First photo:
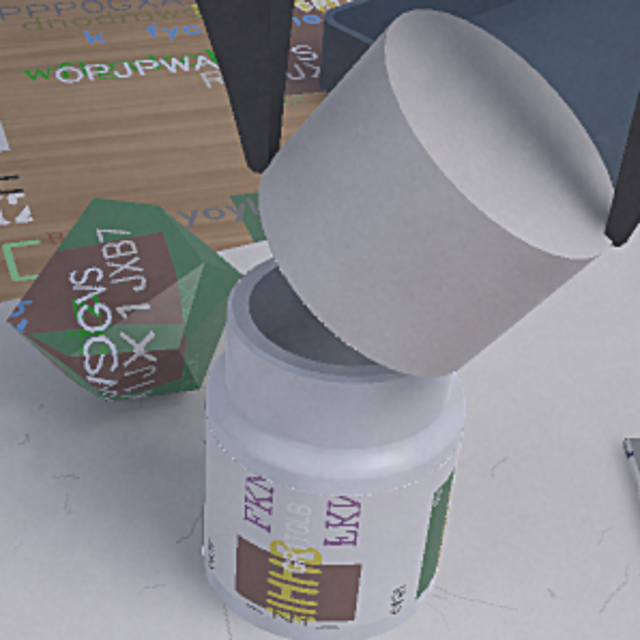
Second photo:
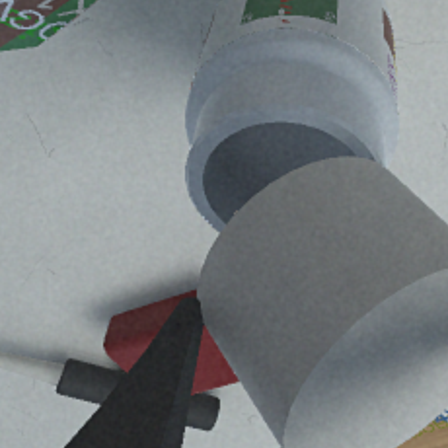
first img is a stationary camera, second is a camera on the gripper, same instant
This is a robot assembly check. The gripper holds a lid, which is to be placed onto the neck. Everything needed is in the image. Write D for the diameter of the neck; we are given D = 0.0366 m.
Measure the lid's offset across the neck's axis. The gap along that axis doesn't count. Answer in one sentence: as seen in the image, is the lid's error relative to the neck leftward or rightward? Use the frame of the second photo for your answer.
Its error is rightward.
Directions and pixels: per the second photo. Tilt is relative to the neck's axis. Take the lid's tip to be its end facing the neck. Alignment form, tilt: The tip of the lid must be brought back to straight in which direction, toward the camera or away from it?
The tip must be brought back 5° toward the camera.
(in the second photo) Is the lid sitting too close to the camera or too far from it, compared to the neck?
Too far
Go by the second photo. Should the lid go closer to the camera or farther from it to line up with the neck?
Closer
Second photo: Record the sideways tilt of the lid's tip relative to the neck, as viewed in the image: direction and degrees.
Left, 34°
